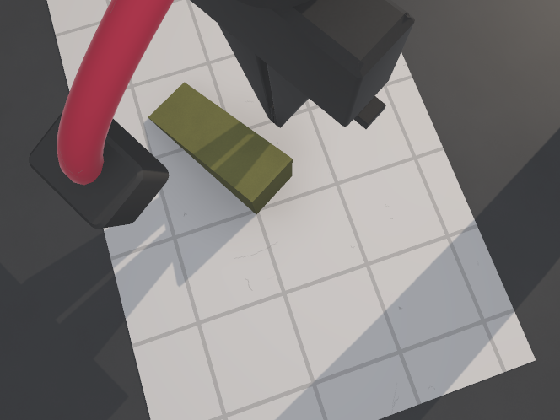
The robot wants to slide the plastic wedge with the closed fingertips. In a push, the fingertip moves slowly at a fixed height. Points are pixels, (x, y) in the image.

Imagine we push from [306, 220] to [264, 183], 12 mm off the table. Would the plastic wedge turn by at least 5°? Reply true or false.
false
